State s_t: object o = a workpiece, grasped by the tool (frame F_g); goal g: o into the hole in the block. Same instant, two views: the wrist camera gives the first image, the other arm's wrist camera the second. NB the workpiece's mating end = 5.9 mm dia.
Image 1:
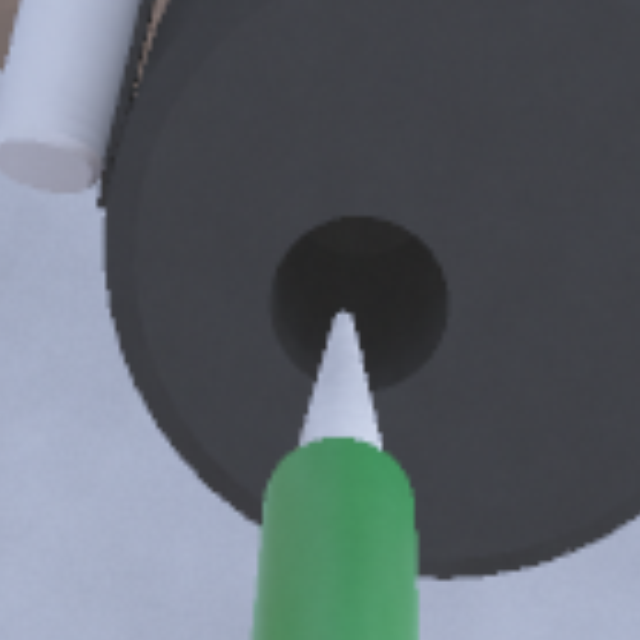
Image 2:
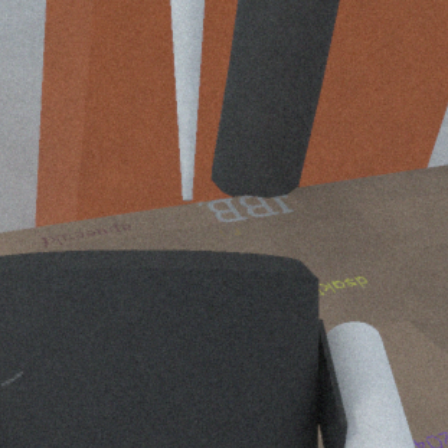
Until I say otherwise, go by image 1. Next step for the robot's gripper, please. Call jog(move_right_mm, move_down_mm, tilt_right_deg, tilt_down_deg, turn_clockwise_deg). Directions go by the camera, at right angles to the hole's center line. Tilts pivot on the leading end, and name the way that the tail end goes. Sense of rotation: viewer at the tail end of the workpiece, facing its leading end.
jog(1.0, 1.2, 0, 0, 0)
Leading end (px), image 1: (343,320)
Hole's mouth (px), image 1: (359,304)
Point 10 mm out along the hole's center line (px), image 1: (358,344)
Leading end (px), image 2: (187,200)
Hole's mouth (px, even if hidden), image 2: (177,266)
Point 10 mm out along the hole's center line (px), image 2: (177,190)
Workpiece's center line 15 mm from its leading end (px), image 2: (187,84)
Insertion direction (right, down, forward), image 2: [0.00, 1.00, 0.04]
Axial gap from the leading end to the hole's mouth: 8.6 mm
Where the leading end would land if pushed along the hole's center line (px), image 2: (187,265)
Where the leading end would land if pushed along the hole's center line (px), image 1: (344,287)
